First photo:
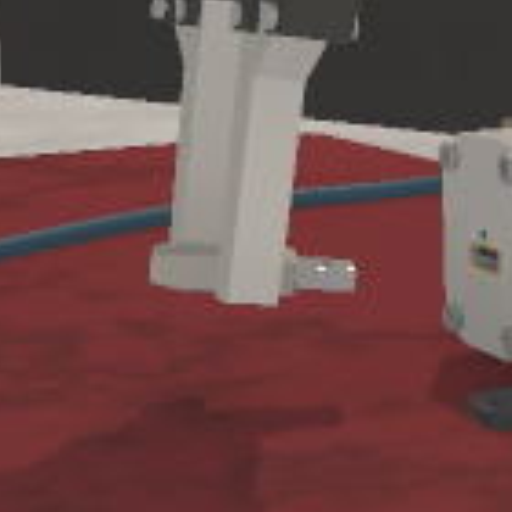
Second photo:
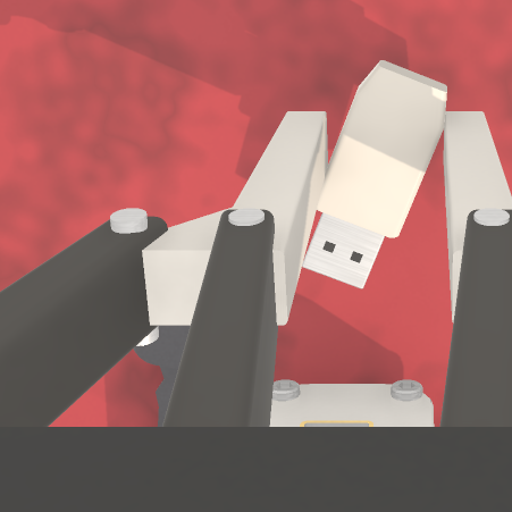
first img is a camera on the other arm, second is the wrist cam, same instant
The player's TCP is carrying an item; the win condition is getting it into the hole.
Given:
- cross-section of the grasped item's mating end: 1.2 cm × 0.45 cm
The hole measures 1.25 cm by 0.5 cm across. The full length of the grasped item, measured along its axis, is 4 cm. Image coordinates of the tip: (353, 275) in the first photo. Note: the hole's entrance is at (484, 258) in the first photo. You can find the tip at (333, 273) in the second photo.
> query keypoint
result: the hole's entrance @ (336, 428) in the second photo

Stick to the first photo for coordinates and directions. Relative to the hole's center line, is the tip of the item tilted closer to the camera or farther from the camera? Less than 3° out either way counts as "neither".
Closer

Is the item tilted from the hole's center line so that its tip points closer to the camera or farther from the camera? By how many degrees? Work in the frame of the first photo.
20° closer

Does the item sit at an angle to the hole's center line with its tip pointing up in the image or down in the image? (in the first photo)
Down

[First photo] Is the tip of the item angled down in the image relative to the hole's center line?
Yes

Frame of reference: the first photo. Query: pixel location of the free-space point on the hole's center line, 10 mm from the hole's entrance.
(443, 264)

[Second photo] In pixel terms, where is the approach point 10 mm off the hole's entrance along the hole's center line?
(335, 379)

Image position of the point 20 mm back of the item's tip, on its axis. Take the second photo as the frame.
(371, 178)

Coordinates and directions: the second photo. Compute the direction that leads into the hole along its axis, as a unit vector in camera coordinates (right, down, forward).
[0.00, 0.98, 0.18]

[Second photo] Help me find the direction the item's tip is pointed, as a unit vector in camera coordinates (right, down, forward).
[-0.37, 0.89, 0.27]

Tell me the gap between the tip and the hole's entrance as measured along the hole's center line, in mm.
30.9

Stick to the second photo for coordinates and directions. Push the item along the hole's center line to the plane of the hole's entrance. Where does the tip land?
(336, 429)

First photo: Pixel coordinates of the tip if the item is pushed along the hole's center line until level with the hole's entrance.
(484, 258)

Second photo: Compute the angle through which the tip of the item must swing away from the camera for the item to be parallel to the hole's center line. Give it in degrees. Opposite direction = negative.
-9

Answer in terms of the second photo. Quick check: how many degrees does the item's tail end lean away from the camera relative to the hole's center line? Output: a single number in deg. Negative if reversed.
-9

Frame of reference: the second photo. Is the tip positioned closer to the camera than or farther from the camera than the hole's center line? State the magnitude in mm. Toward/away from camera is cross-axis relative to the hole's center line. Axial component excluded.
0.1 mm closer
